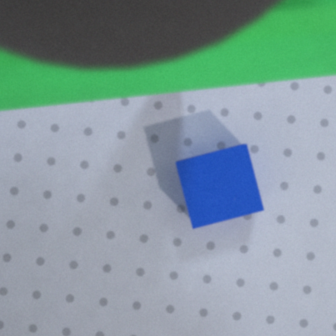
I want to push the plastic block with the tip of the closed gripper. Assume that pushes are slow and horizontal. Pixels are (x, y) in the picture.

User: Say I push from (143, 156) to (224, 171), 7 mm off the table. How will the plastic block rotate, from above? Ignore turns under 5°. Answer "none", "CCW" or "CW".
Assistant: CW
